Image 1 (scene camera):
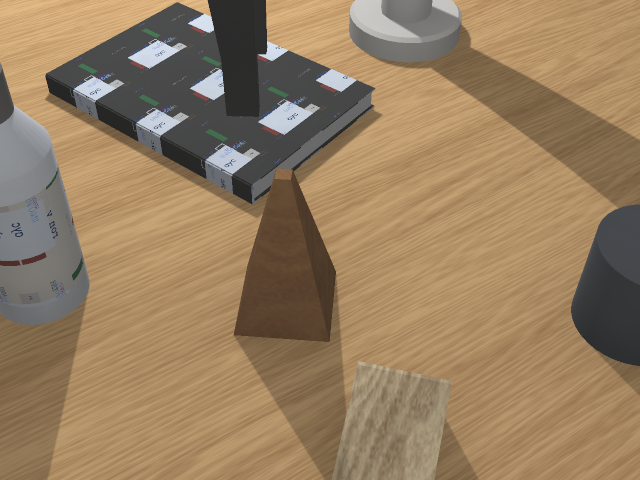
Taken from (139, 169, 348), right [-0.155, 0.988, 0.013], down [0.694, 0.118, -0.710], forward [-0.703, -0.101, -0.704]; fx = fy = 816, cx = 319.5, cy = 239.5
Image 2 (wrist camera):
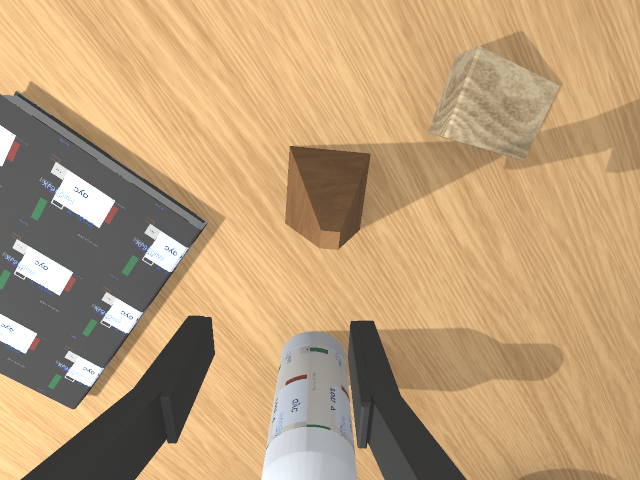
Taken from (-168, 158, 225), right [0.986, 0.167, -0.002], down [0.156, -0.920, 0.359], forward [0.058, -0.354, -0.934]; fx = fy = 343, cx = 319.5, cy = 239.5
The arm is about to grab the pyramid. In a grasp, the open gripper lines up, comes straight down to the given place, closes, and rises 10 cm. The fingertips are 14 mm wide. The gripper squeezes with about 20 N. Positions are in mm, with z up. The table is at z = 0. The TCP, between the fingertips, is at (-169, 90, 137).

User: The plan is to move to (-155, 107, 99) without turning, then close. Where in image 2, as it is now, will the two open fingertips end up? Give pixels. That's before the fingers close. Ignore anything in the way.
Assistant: (278, 247) and (383, 250)

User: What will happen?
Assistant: The fingers miss it, and close on air.

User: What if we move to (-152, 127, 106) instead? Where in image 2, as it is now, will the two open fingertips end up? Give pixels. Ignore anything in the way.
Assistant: (292, 203) and (409, 207)

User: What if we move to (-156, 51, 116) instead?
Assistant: (254, 387) and (356, 390)

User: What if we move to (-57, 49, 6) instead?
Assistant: (417, 292) and (474, 294)

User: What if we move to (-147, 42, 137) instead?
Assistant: (267, 452) and (382, 455)

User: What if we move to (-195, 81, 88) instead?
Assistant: (185, 277) and (279, 280)

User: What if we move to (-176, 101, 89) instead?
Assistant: (232, 243) and (330, 246)

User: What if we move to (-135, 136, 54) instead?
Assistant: (338, 165) and (423, 168)
